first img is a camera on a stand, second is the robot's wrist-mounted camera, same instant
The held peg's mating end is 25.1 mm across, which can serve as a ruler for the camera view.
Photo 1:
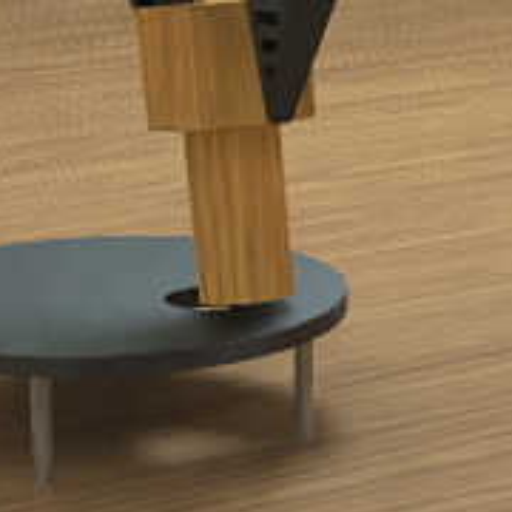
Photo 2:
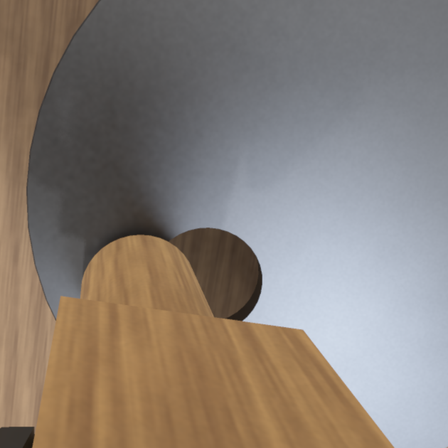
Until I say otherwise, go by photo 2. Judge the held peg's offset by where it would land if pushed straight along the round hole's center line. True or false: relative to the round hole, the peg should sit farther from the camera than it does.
False

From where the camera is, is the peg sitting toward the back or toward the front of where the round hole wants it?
back

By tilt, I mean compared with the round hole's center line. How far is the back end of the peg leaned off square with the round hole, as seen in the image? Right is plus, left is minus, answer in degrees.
7°

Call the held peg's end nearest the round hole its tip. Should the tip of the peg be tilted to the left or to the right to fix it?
The tip should be tilted to the right.

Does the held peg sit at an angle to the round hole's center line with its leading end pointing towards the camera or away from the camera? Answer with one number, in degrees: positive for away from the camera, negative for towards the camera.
0

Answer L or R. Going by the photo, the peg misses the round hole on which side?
L

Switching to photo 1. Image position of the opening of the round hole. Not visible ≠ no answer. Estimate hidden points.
(211, 297)

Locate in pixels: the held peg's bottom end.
(247, 296)

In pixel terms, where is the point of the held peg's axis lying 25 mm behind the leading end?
(238, 201)

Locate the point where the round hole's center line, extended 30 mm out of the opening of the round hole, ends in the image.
(208, 185)

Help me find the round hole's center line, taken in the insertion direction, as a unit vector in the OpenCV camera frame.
[0.03, 0.92, 0.39]

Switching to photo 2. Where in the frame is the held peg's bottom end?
(139, 289)

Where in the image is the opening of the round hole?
(206, 282)

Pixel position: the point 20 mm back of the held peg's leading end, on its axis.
(146, 334)

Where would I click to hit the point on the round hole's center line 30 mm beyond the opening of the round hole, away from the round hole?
(217, 351)

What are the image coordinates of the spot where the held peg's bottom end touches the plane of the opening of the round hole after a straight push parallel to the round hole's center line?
(139, 284)

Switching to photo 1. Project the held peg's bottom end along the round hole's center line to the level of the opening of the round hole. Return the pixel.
(247, 307)

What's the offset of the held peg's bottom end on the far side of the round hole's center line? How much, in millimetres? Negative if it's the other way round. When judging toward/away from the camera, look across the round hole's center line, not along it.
-11
